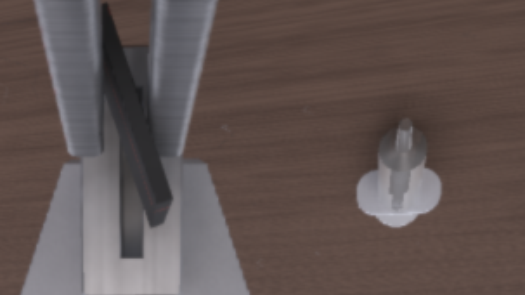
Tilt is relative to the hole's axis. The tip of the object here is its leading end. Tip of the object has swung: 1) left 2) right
1
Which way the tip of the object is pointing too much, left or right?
It points too much to the left.
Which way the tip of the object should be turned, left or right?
It should be turned to the right.
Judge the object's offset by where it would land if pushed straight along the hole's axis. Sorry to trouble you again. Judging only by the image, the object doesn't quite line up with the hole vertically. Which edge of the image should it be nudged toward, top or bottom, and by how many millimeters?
Bottom, 3 mm
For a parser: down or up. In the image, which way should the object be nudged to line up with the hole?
down
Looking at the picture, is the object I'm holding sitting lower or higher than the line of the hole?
higher
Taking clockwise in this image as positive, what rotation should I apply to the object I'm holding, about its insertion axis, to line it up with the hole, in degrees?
+19°
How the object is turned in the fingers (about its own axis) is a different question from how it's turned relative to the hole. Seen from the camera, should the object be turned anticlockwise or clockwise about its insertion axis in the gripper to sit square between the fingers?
Clockwise
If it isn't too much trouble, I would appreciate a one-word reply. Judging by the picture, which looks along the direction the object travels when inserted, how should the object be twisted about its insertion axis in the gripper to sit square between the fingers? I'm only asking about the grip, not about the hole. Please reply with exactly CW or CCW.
CW
